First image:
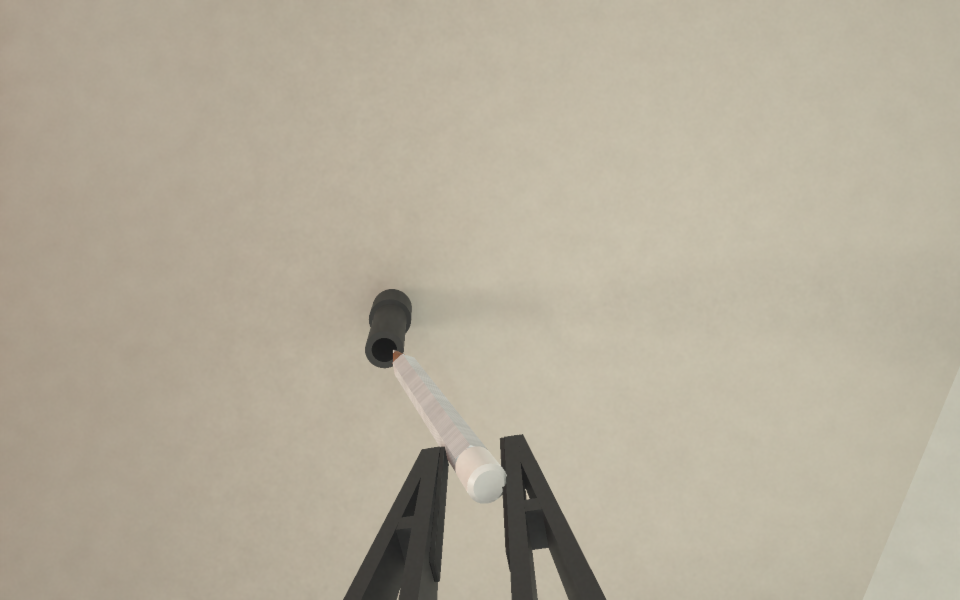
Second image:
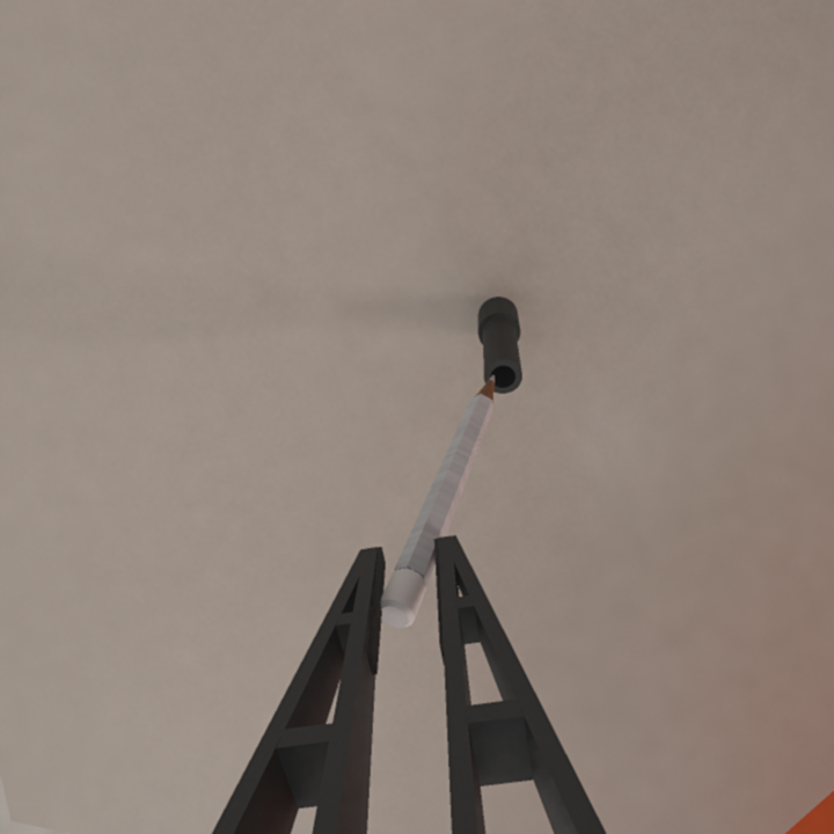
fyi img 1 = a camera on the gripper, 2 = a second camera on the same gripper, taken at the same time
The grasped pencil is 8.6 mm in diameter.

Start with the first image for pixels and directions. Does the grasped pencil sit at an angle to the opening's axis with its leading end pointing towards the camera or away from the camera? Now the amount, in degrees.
Away, 5°

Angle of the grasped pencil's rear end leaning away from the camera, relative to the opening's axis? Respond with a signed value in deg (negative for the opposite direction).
-5

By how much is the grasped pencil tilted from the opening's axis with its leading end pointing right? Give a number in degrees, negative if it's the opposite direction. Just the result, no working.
-12

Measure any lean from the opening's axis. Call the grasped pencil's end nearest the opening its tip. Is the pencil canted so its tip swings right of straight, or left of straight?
Left
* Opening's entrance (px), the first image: (384, 350)
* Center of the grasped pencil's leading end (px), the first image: (393, 351)
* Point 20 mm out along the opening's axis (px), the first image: (381, 368)
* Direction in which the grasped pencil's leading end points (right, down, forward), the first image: [-0.30, -0.17, 0.94]
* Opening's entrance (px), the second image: (503, 376)
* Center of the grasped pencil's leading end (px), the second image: (493, 376)
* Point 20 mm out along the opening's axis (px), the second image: (505, 403)
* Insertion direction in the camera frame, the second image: [0.09, -0.49, 0.87]
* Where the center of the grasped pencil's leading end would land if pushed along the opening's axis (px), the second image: (493, 375)
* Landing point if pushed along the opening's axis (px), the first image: (394, 350)
